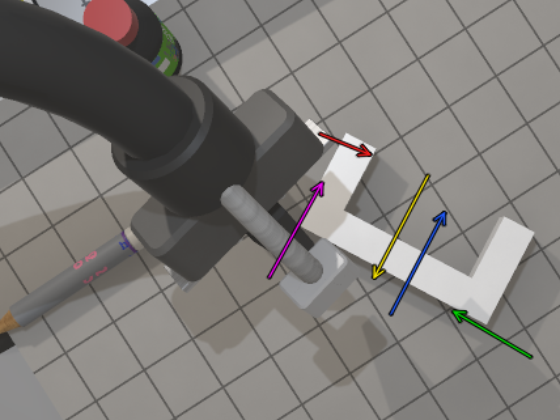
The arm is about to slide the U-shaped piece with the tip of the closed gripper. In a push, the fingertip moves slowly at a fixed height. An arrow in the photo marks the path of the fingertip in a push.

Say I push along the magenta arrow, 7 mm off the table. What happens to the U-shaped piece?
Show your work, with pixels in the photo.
The push goes from [269, 277] to [321, 183].
In the photo, it goes mostly up.
The center of mass is at [408, 241].
The push's line passes left of the center of mass.
Pushing up, left of the center of mass, turns it clockwise.
Answer: It slides, and turns clockwise by about 20° (seen from above).
